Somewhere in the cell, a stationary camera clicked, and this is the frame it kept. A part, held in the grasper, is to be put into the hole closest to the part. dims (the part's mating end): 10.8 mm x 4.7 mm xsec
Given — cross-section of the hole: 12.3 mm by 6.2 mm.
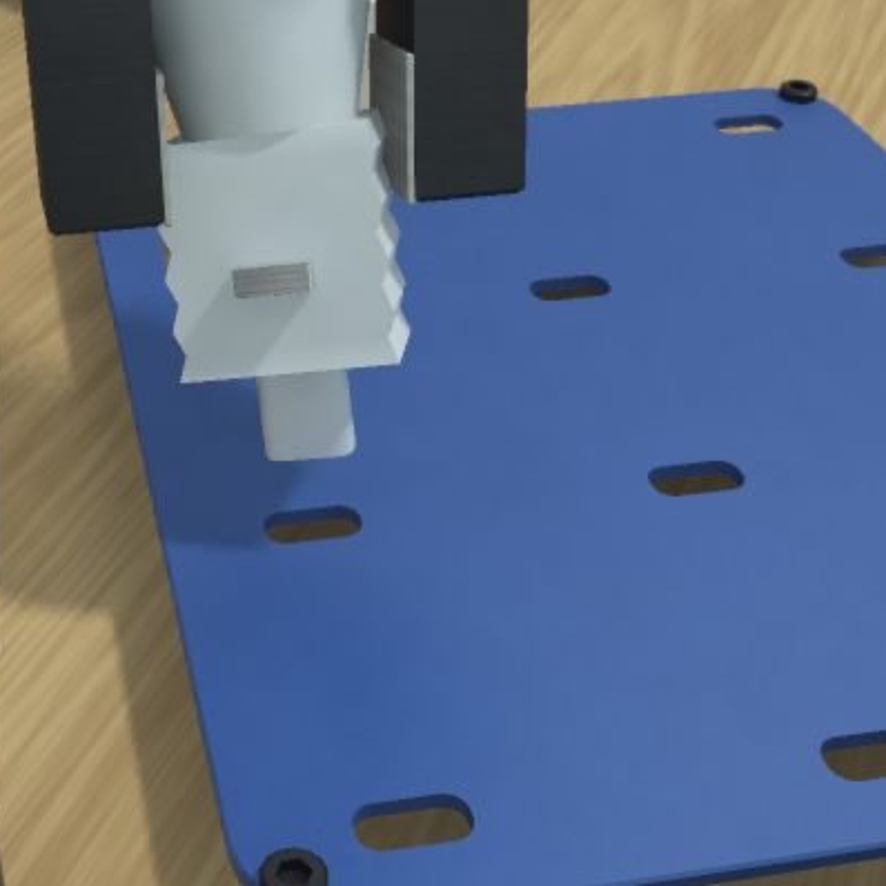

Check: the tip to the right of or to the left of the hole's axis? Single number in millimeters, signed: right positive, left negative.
-0.4
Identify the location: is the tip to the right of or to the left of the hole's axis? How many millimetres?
0.4 mm left
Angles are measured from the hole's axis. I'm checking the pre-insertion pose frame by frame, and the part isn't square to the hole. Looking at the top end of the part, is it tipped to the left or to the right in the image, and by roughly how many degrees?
To the left, about 8°
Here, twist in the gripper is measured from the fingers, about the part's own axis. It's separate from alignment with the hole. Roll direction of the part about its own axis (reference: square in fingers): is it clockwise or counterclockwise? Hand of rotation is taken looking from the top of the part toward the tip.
Clockwise
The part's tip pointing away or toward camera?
toward
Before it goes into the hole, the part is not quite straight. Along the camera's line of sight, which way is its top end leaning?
Away from the camera
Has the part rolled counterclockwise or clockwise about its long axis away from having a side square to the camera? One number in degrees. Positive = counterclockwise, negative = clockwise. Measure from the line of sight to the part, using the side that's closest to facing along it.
-10
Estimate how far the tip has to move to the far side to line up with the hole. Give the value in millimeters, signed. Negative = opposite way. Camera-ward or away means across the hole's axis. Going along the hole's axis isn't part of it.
0.0
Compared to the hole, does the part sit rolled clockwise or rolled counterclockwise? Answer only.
Clockwise
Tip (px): (311, 453)
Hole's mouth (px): (312, 524)
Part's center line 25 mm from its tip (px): (285, 250)
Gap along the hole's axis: 11.1 mm
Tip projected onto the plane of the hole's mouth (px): (309, 524)
